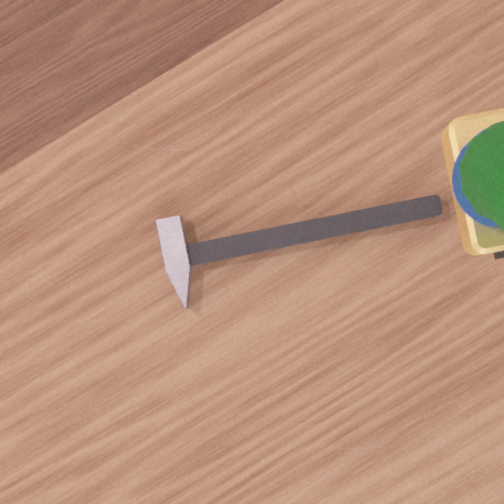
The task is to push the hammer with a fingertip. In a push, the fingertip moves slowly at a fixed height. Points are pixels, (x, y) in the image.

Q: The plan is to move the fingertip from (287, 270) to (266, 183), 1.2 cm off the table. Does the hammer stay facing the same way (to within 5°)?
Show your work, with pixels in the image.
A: In the image, it goes mostly up.
The center of mass is at (198, 250).
The push's line passes right of the center of mass.
Pushing up, right of the center of mass, turns it counterclockwise.
Answer: No
